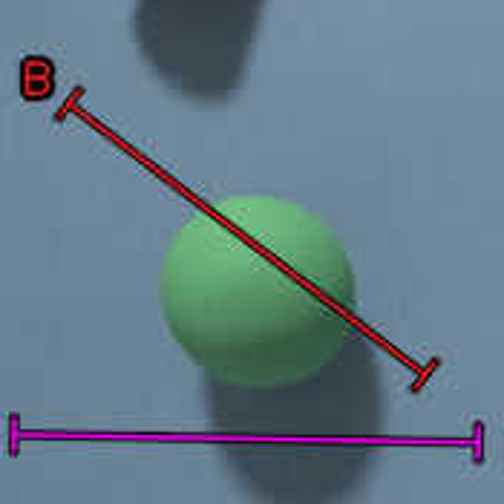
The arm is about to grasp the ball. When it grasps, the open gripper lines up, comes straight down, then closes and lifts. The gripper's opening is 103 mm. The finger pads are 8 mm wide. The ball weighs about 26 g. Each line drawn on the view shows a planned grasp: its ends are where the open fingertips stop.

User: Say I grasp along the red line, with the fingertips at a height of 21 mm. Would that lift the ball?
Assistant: Yes
